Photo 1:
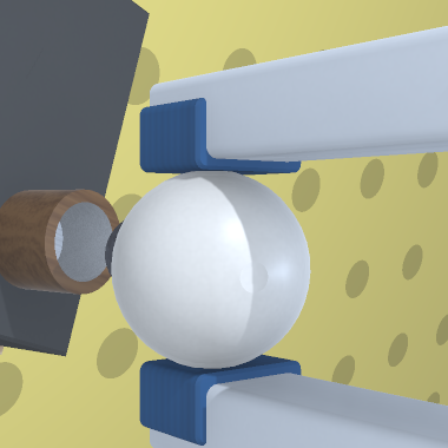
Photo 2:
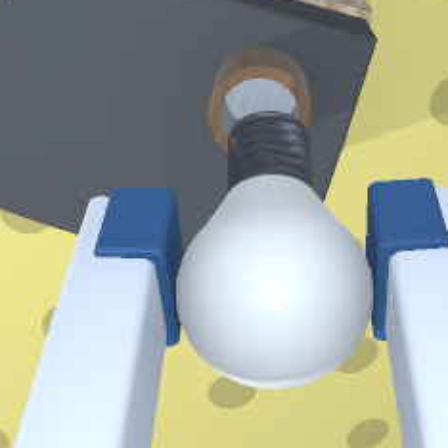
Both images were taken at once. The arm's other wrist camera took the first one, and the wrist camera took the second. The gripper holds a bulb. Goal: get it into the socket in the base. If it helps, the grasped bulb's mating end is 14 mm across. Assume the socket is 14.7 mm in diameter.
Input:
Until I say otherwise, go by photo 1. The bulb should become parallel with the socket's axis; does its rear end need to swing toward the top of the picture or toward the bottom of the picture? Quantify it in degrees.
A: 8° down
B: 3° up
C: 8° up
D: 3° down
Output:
B

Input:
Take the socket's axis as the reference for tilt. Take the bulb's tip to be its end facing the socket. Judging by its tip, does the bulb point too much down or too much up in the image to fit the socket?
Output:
up
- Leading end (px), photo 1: (141, 253)
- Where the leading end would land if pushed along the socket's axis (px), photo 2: (268, 111)
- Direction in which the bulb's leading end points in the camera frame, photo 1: [-0.40, -0.02, 0.92]
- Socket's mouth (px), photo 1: (84, 241)
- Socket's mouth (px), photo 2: (259, 115)
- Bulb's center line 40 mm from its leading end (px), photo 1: (237, 274)

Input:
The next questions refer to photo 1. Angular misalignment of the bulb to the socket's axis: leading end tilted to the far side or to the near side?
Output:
Far side

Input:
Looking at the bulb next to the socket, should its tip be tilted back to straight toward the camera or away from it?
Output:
Its tip should be tilted back toward the camera.
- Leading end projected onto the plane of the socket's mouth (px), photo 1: (87, 250)

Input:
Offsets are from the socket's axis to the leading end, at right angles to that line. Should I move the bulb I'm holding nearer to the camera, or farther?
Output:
I should move it nearer.
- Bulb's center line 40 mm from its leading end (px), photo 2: (277, 348)

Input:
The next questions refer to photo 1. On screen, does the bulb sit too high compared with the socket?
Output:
No

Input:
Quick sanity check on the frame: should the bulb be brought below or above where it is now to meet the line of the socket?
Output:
Above
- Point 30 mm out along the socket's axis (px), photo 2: (256, 178)
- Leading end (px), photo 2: (268, 136)
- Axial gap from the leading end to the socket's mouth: 13 mm
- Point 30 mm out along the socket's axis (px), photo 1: (213, 247)
